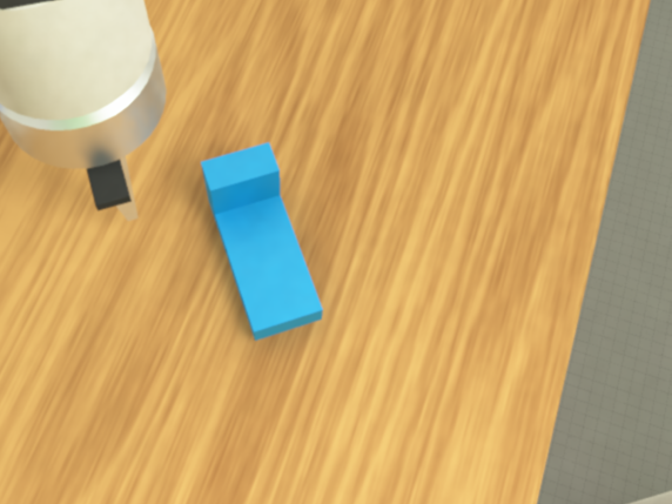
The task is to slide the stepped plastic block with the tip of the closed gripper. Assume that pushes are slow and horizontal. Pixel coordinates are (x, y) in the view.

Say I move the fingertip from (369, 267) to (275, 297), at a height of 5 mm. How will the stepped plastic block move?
It slides, and turns clockwise by about 25° (seen from above).
